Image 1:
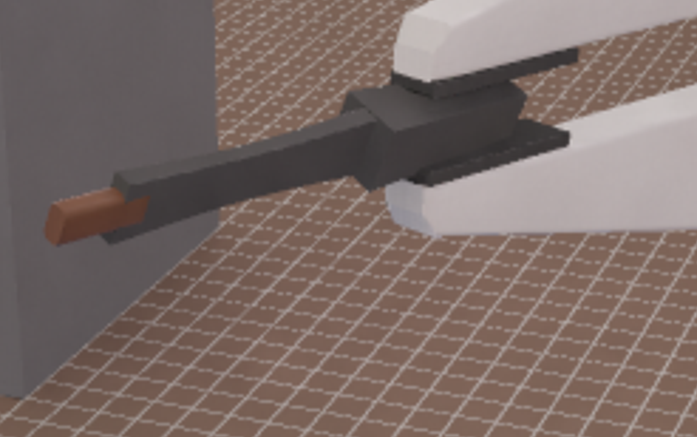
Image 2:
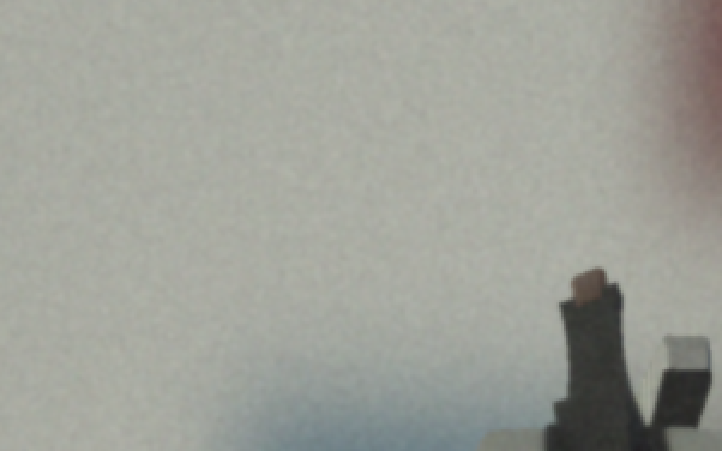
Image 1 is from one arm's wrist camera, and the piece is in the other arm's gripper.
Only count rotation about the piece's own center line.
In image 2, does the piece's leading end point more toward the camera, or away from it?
away
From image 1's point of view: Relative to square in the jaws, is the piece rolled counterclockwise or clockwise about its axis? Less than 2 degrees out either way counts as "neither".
clockwise
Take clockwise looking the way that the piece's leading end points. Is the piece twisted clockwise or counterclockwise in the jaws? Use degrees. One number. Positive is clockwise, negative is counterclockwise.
-22
